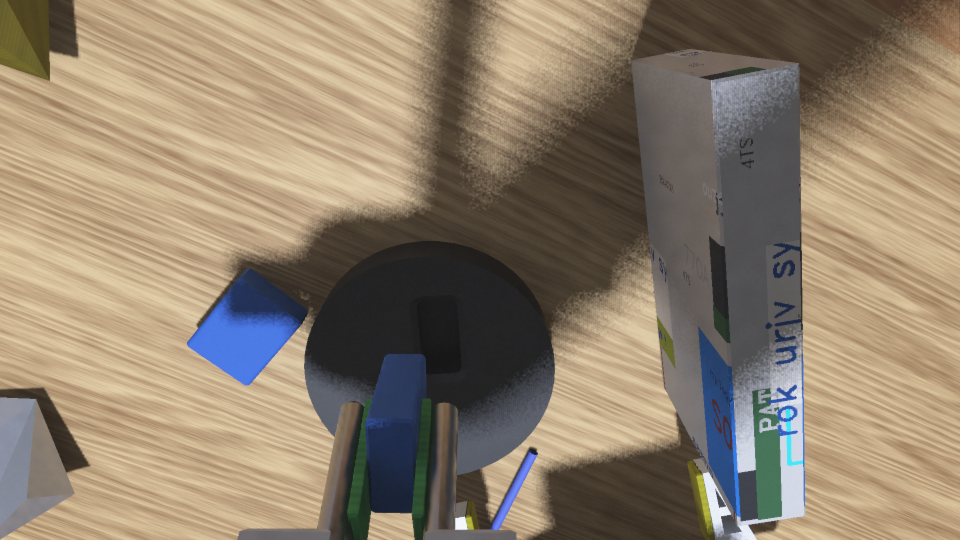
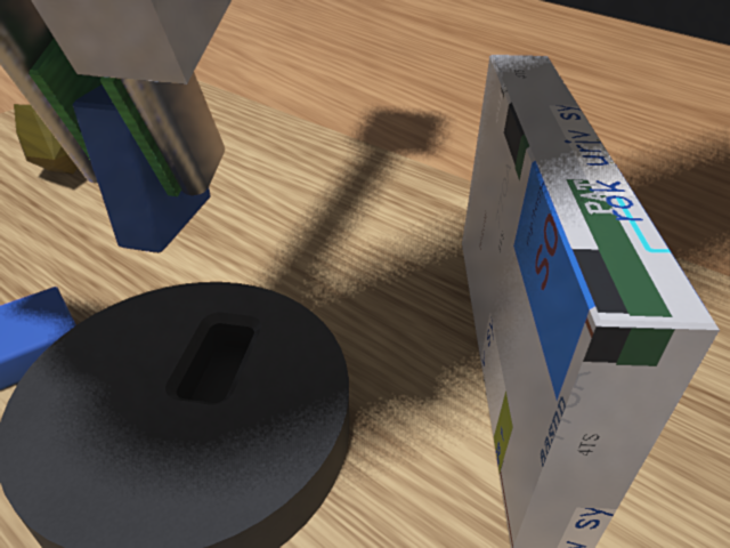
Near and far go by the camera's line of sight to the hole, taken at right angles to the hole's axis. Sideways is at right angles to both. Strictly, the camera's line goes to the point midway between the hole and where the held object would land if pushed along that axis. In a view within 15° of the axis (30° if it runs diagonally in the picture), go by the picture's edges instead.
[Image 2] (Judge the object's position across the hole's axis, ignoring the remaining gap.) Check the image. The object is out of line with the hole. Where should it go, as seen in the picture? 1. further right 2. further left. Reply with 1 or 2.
1
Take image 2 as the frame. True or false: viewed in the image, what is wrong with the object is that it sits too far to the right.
False
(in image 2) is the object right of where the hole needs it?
no
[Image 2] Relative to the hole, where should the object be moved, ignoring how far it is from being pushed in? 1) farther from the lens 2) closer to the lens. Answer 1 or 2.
2
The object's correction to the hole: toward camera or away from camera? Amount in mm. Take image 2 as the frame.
Toward camera, 6.2 mm.
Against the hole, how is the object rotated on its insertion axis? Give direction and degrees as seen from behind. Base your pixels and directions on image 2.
Clockwise 4°
